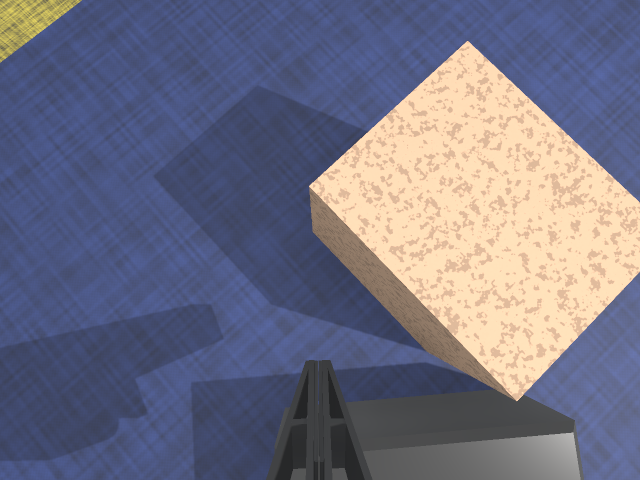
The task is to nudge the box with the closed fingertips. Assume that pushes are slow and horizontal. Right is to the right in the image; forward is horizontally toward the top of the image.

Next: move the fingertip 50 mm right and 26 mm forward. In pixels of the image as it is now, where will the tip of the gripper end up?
(462, 303)

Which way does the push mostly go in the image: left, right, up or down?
right

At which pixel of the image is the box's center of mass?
(442, 233)

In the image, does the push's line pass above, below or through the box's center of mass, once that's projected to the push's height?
Below it

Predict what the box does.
It slides, and turns counterclockwise by about 20° (seen from above).

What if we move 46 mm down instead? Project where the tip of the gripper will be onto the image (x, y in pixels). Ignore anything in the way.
(318, 357)
